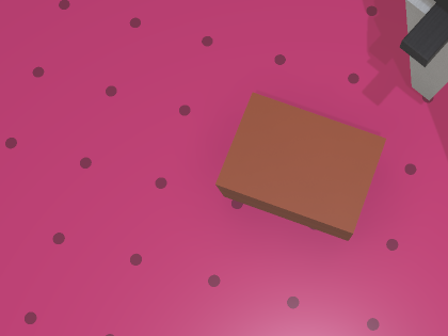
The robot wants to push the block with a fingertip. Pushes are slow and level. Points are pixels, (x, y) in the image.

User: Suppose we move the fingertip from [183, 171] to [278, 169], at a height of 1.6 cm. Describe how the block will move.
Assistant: It slides along with almost no turn.
